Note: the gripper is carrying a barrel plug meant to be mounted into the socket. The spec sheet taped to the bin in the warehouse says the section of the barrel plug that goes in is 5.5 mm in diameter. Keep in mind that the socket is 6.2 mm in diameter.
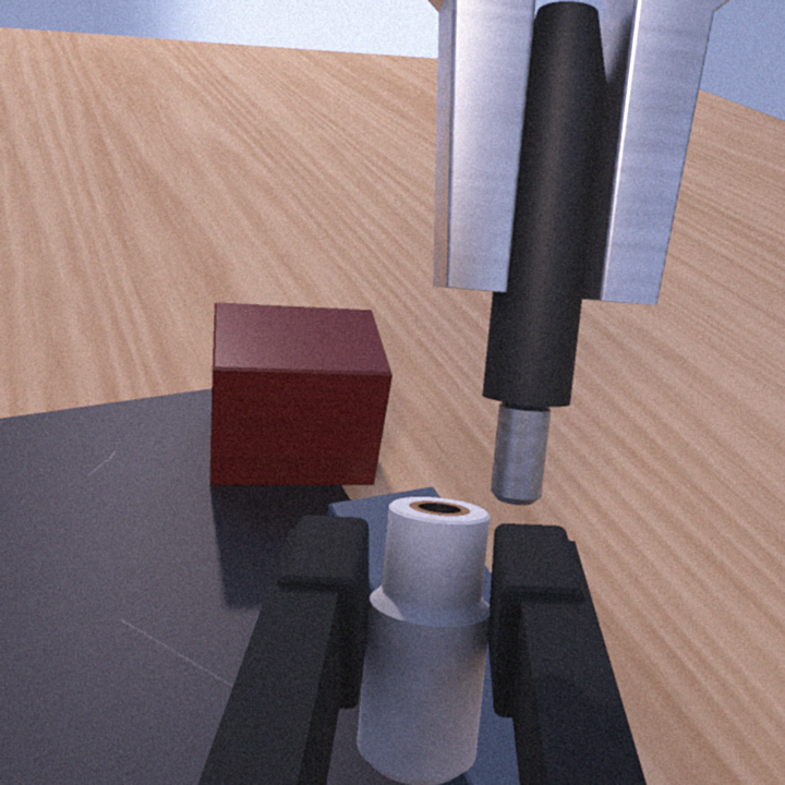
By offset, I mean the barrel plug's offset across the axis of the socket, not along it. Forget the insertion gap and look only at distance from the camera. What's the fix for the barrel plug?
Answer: Move it away from the camera.
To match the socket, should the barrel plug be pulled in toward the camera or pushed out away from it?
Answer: Pushed out
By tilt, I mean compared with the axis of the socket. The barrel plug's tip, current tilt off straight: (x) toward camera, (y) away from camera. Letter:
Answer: y
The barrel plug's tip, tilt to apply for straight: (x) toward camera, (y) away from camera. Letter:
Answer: x
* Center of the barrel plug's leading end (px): (515, 500)
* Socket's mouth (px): (439, 508)
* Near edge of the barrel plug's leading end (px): (515, 504)
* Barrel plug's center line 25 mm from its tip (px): (540, 266)
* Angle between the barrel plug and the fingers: 0°
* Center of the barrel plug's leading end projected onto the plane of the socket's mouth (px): (507, 568)
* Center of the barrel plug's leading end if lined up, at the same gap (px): (444, 455)
